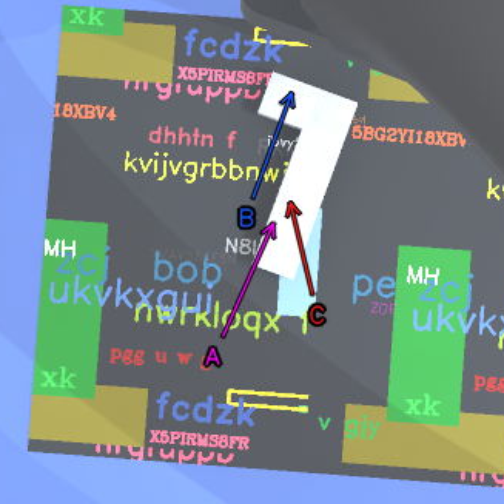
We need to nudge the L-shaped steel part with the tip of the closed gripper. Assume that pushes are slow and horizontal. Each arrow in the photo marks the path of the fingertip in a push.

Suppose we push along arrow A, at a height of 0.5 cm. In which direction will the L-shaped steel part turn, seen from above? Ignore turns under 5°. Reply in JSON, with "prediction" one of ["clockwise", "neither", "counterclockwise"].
{"prediction": "neither"}
